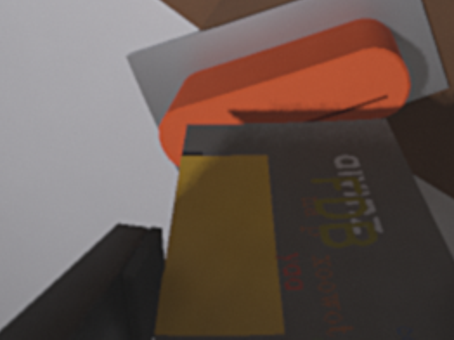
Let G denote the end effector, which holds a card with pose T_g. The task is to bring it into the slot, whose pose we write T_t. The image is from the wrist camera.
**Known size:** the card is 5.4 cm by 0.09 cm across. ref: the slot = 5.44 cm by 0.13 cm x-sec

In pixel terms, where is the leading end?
(287, 123)
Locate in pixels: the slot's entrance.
(304, 123)
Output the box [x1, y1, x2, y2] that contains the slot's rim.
[226, 95, 385, 148]
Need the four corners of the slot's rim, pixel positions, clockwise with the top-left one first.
(226, 144), (384, 95), (385, 99), (228, 148)
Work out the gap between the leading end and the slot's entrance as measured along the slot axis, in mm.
24.7 mm
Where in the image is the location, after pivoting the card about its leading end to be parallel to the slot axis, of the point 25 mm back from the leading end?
(282, 167)
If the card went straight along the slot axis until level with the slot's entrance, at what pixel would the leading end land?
(290, 90)
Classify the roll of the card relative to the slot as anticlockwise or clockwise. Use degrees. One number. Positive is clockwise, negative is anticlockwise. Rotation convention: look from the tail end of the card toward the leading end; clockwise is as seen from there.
20
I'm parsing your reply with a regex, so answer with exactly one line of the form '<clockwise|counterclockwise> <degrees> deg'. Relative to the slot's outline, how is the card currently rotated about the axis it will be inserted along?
clockwise 20 deg
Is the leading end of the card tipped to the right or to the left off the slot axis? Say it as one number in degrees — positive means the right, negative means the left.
-6
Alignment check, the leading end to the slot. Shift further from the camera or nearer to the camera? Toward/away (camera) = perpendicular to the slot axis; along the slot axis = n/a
further
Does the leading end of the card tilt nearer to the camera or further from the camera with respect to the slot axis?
nearer
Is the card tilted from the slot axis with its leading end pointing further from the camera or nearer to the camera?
nearer
